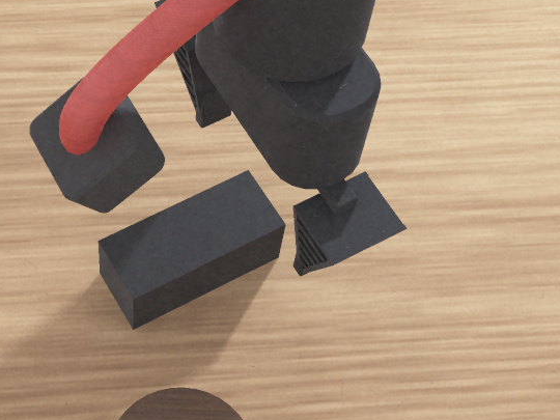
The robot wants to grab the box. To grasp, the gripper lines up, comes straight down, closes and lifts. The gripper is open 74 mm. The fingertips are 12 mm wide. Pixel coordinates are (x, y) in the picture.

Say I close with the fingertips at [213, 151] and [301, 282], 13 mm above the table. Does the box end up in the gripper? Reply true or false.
true
